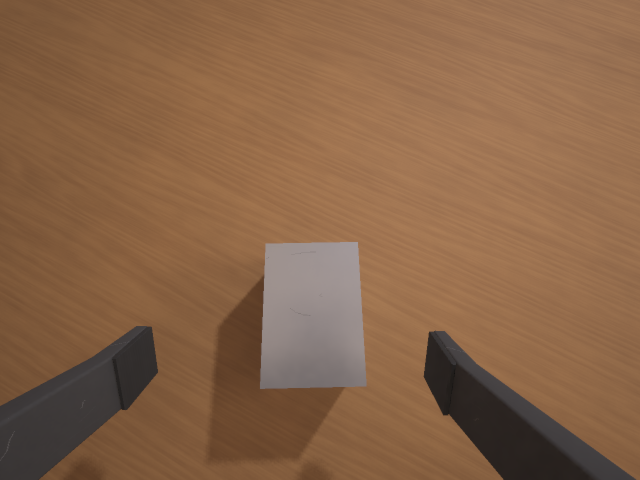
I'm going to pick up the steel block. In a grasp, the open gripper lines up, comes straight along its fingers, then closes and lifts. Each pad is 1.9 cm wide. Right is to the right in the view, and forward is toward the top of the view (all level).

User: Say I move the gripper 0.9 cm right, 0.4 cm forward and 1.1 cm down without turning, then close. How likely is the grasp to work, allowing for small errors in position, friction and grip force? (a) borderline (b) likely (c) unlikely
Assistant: c

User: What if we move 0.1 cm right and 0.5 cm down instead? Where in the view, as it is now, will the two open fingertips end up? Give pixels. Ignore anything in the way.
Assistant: (166, 348) and (424, 352)

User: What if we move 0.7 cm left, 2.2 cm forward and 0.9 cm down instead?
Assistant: (161, 290) and (395, 294)
